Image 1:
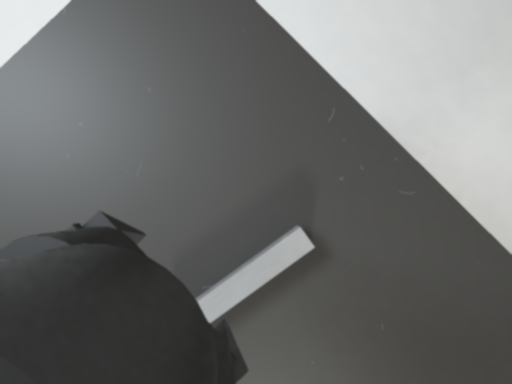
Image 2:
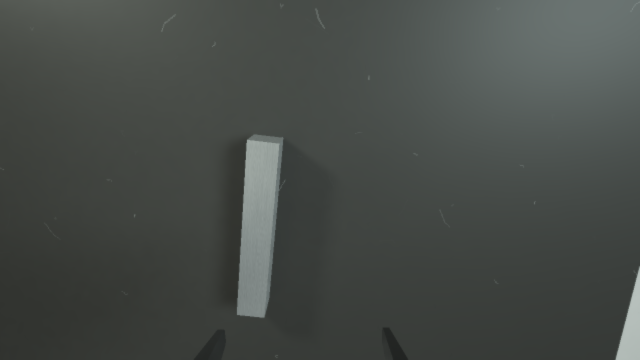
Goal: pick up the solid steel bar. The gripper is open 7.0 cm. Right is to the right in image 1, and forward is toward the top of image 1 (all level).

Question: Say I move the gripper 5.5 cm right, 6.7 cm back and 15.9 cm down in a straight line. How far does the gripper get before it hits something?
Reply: About 13.5 cm
